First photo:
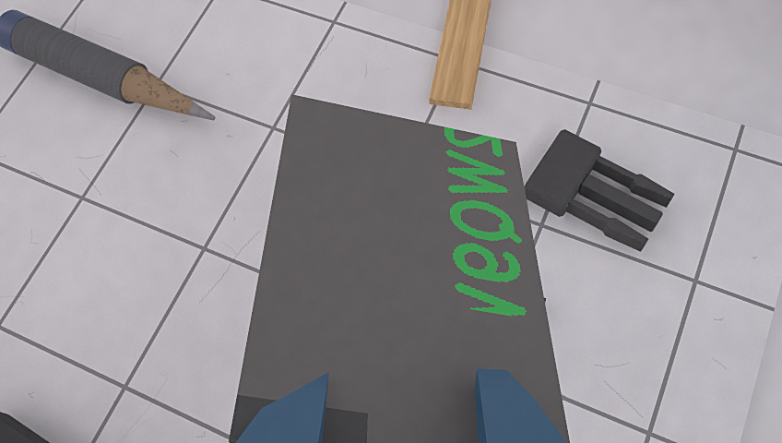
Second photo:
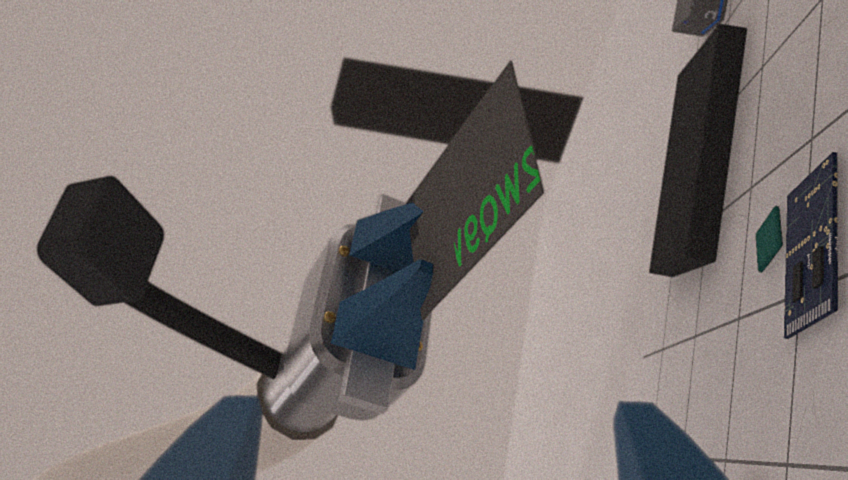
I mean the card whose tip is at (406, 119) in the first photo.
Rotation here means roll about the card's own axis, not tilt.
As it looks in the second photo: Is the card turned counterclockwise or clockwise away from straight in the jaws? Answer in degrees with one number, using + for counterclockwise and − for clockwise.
15
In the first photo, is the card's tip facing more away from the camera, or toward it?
Away
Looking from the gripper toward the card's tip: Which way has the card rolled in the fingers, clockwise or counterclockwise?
Clockwise
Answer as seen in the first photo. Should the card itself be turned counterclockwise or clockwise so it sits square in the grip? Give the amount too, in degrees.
15° counterclockwise
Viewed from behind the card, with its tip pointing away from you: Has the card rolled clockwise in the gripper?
Yes
